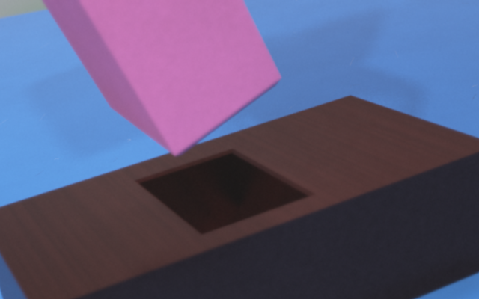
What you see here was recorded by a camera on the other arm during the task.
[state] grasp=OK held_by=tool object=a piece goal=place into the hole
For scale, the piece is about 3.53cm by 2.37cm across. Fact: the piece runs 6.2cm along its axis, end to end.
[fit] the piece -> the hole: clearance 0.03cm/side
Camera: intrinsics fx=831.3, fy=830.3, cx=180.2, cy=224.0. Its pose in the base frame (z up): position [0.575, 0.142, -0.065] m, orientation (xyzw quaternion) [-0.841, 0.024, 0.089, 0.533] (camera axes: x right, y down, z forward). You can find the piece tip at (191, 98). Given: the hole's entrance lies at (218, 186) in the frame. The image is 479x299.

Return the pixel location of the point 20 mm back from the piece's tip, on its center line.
(141, 11)

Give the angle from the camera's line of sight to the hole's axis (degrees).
67°

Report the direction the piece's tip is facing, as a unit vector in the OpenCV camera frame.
[0.46, 0.72, 0.52]

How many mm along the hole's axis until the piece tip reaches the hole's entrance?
23.0 mm

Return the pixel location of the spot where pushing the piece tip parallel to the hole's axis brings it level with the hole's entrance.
(210, 205)

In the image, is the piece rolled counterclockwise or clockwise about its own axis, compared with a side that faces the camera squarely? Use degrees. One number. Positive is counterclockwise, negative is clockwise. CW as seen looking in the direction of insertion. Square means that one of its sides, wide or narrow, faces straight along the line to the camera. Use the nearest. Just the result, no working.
13

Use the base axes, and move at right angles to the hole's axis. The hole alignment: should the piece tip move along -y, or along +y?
+y

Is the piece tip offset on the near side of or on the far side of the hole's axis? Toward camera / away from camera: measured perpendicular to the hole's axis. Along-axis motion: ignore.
Near side

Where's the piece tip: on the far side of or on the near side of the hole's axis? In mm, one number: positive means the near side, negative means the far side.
9.0

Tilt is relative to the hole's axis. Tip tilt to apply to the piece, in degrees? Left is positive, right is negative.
+18°

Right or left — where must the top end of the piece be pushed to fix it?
It must be pushed to the right.

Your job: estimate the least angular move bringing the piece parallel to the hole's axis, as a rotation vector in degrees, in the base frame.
[-11, 17, 0]

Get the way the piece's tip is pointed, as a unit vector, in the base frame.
[0.30, 0.18, -0.94]

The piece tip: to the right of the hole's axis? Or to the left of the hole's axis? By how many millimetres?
Left, 2.4 mm

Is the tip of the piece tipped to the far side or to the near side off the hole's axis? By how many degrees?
Far side, 9°

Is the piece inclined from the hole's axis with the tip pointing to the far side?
Yes
